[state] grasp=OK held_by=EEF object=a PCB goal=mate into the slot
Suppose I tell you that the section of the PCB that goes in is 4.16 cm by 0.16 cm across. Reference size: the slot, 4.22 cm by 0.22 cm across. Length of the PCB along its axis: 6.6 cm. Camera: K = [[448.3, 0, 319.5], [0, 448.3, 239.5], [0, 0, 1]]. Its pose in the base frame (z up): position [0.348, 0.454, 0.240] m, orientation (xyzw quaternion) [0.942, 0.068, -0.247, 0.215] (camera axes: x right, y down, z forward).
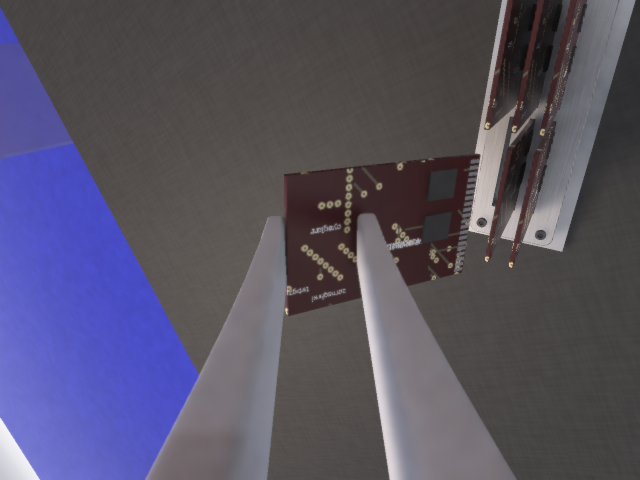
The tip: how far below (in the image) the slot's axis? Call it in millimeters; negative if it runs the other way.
0.6
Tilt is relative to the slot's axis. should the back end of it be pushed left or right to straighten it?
right
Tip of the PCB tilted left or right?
Right
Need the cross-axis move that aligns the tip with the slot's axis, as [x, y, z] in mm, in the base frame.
[-1.2, 0.6, 0.0]
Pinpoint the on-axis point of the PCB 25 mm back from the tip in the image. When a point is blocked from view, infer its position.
(408, 227)
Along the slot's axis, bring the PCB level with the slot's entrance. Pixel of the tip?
(505, 165)
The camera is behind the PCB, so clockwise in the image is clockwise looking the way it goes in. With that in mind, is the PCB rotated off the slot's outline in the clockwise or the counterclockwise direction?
It's rotated off in the counterclockwise direction.
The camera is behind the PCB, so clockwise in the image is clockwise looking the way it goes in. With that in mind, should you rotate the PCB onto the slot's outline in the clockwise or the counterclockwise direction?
Rotate it in the clockwise direction.
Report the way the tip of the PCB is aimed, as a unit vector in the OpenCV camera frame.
[0.89, -0.16, 0.42]
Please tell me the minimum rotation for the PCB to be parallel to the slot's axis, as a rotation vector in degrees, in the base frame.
[1, 34, 0]
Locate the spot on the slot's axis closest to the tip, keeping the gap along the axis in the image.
(466, 213)
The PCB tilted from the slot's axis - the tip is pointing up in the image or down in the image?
Down
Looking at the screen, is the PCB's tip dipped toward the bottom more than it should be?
Yes
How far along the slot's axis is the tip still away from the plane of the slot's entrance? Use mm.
70.2 mm
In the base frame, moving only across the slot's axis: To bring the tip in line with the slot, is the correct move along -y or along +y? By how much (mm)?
0.6 mm +y
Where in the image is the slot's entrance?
(502, 163)
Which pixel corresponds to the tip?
(469, 215)
